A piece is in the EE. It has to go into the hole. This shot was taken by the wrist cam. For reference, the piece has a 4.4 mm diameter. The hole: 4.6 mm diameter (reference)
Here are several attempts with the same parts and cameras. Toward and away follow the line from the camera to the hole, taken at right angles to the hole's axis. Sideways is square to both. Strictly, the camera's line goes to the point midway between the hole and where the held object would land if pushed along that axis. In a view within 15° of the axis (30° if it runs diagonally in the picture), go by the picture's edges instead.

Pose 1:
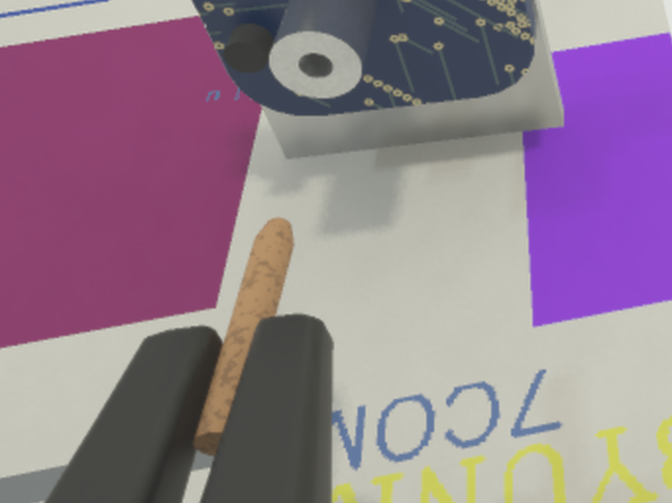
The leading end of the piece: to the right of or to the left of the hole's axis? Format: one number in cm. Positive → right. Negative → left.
0.12

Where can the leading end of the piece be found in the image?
(279, 225)

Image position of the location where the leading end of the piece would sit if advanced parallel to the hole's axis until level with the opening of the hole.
(325, 65)

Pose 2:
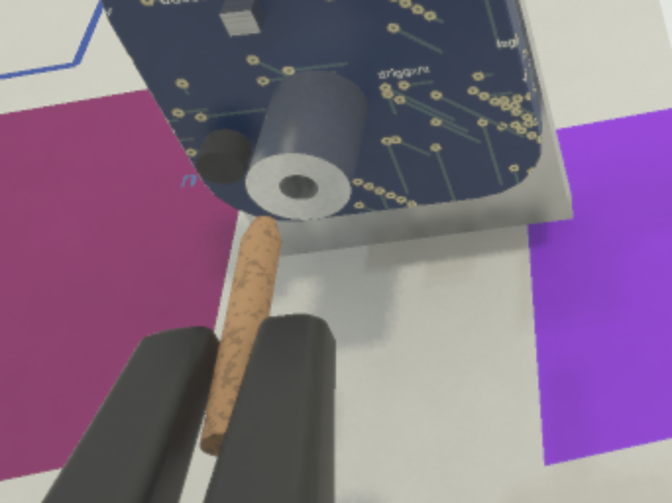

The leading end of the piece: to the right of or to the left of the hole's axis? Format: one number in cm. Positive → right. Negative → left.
-0.27

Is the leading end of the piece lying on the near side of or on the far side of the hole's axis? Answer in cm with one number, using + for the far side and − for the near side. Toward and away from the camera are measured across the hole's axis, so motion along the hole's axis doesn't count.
-0.07

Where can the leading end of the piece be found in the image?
(264, 223)

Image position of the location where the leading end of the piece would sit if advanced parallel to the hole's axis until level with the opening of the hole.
(277, 179)

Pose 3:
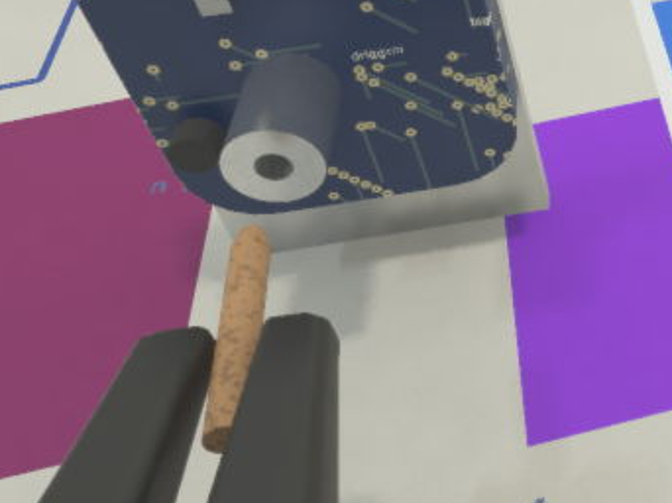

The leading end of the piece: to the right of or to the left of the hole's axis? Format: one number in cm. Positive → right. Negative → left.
-0.04

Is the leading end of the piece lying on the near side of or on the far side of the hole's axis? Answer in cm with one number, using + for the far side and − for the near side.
0.25

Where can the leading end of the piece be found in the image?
(252, 233)

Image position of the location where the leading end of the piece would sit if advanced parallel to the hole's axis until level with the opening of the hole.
(266, 180)

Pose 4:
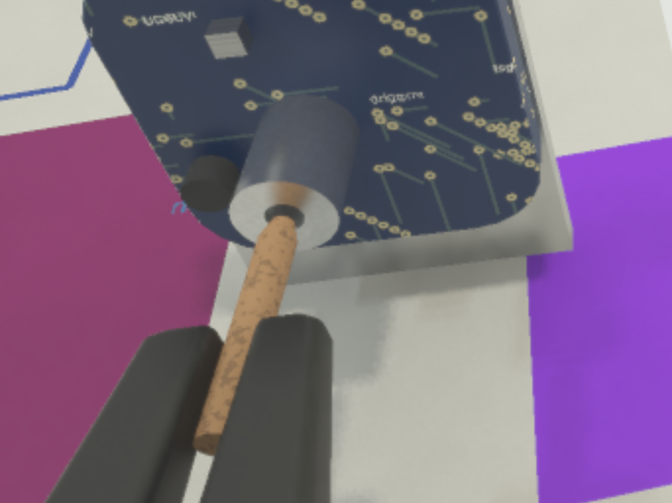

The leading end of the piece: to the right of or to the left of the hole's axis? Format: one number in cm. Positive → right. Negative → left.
0.00

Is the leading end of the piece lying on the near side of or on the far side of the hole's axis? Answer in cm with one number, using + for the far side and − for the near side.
0.00

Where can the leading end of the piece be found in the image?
(282, 223)

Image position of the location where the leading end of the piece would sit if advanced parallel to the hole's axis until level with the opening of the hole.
(284, 217)

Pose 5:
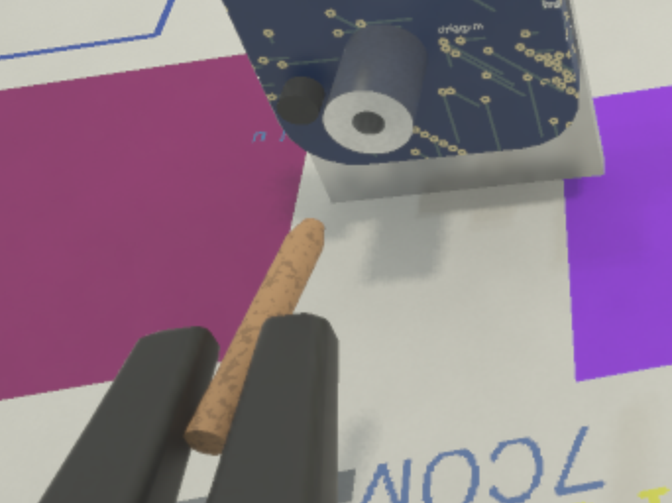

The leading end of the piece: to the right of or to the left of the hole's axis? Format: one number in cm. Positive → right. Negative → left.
-0.31

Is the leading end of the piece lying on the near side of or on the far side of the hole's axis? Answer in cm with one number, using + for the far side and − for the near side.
-0.67

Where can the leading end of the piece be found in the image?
(313, 225)

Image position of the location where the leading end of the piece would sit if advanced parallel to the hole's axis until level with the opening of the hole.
(354, 84)

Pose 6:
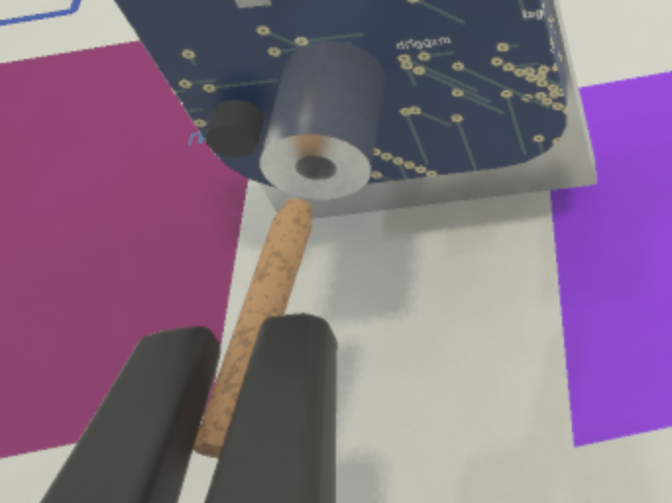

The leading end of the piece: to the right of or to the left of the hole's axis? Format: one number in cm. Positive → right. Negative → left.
-0.10

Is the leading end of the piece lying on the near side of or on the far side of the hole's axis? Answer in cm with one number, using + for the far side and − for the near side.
0.26

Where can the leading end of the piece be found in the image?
(298, 204)

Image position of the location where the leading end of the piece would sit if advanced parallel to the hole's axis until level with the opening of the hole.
(304, 179)

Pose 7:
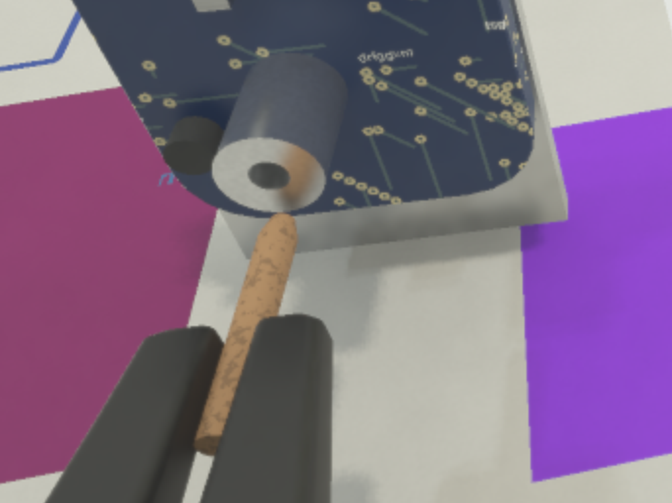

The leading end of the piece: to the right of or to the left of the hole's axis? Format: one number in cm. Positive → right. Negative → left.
0.29

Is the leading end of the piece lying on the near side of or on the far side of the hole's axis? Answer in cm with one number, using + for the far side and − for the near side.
0.53

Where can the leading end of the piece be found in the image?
(283, 220)

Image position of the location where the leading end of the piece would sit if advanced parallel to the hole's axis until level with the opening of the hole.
(286, 210)

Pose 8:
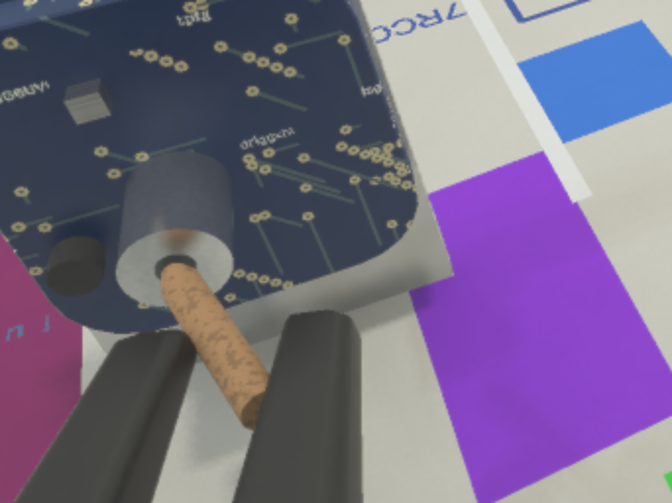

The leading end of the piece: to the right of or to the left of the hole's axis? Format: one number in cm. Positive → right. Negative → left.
-0.02

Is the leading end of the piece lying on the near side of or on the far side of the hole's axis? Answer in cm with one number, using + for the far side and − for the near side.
-0.16

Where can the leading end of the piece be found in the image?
(173, 273)

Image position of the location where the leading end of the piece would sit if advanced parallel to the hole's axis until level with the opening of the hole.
(174, 258)
